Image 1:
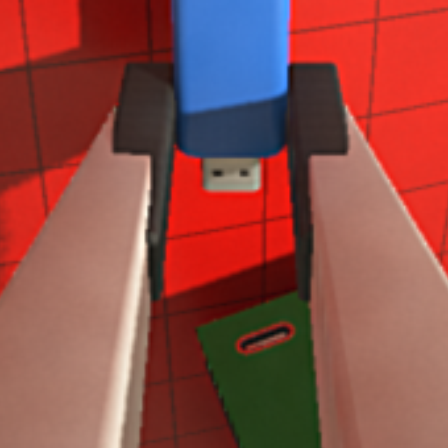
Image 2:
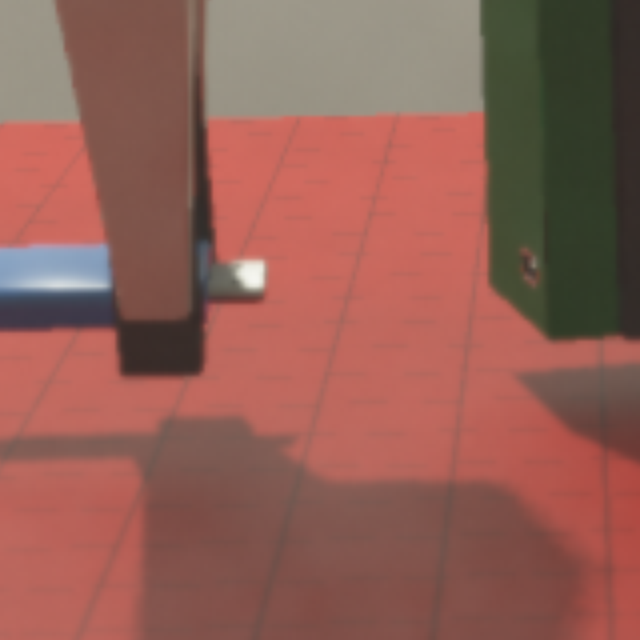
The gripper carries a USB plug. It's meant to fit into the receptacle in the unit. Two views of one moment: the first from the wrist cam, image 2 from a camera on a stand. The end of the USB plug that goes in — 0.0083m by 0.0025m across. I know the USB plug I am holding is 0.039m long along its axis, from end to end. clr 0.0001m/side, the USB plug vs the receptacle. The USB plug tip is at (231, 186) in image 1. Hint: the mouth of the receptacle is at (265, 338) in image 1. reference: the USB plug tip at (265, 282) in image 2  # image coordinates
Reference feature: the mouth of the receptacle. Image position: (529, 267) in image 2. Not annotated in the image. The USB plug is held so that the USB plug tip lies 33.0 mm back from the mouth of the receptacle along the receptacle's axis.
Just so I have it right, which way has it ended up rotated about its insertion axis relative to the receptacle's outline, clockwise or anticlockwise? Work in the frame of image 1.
Clockwise
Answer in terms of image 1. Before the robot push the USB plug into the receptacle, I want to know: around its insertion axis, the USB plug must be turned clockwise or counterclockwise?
Counterclockwise
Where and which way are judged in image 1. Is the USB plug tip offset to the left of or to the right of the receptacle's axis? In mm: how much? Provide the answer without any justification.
Right, 1.5 mm
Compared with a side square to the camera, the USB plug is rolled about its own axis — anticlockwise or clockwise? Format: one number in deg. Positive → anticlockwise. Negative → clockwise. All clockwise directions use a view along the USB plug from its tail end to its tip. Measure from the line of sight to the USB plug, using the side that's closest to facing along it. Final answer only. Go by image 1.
0
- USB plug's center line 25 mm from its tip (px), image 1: (230, 28)
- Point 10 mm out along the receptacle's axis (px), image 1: (253, 298)
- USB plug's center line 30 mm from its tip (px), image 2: (20, 289)
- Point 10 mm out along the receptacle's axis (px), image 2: (451, 272)
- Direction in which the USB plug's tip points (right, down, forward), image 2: [1.00, -0.03, 0.09]
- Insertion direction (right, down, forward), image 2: [0.95, -0.07, 0.30]
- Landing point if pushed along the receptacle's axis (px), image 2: (527, 265)
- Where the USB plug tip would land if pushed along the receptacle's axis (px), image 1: (274, 335)
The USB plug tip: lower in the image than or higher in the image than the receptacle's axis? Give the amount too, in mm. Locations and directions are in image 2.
Higher, 0.2 mm
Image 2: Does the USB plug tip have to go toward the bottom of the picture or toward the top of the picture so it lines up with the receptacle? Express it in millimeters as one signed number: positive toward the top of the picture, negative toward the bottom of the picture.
-0.2
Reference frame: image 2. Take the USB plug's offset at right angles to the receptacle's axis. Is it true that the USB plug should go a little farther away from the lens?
No
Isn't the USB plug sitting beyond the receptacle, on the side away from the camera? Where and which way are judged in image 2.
Yes
